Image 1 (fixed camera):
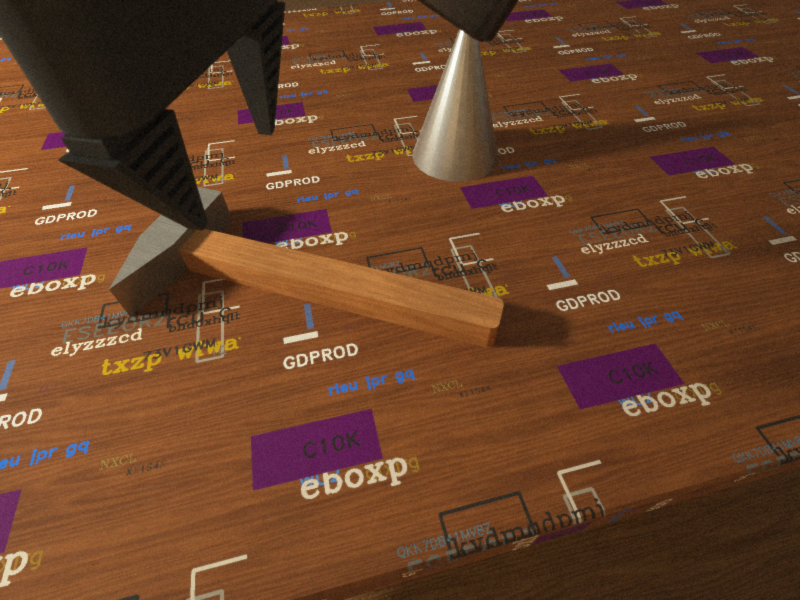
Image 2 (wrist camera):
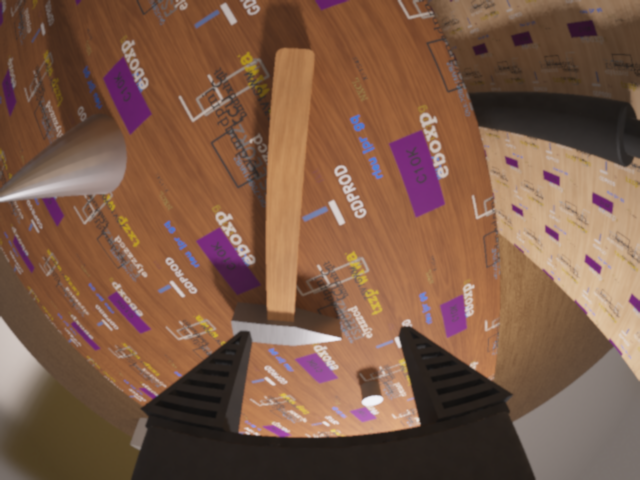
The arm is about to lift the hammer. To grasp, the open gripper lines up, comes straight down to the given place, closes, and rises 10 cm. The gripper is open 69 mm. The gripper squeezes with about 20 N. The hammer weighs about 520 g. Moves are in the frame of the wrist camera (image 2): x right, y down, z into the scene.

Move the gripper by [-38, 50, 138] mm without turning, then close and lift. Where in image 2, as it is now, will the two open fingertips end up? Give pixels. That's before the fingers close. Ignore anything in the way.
[252, 330] and [319, 331]

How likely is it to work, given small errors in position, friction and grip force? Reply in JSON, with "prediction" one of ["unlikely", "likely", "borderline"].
{"prediction": "unlikely"}
